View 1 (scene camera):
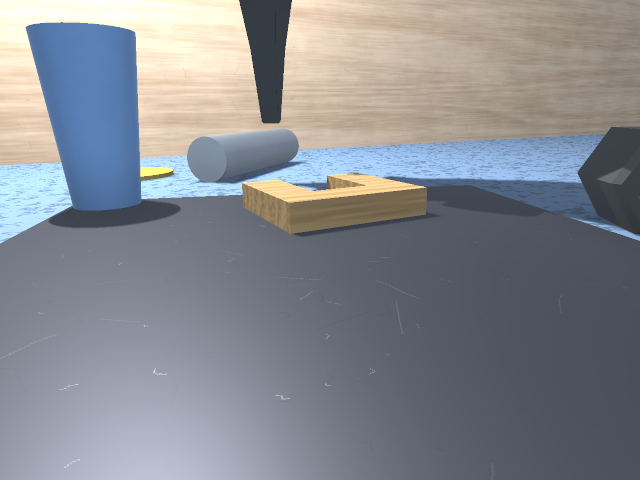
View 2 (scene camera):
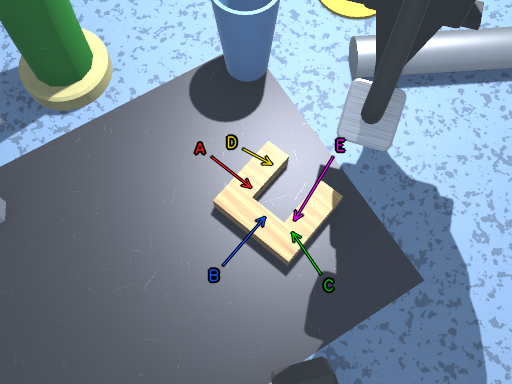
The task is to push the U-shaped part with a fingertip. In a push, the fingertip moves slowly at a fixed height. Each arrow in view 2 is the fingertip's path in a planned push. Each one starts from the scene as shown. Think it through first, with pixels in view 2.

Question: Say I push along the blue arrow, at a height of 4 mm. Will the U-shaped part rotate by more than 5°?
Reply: Center of mass: (274, 205)
Path: (223, 265) to (264, 217)
The line of the push goes through the center of mass.
That leaves almost no lever to turn it.
Answer: No

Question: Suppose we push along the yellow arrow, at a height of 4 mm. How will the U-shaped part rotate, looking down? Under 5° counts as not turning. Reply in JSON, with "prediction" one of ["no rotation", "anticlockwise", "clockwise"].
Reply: Center of mass: (274, 205)
Path: (243, 149) to (271, 164)
Looking along the push, its line passes 37 mm left of the center of mass.
Pushing on the left turns it clockwise.
Answer: {"prediction": "clockwise"}
